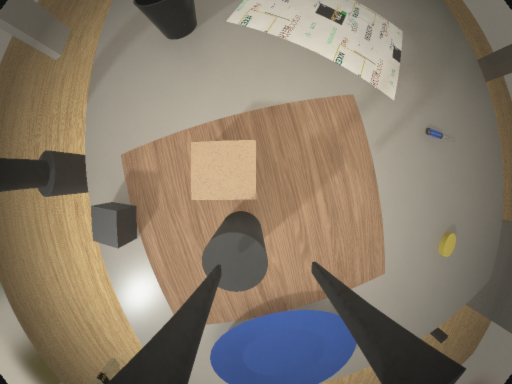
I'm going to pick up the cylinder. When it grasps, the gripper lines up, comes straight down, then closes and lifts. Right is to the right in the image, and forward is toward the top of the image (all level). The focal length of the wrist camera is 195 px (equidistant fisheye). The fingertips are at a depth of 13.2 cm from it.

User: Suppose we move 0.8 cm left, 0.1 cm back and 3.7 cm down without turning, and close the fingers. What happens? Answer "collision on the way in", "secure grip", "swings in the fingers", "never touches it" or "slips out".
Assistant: collision on the way in
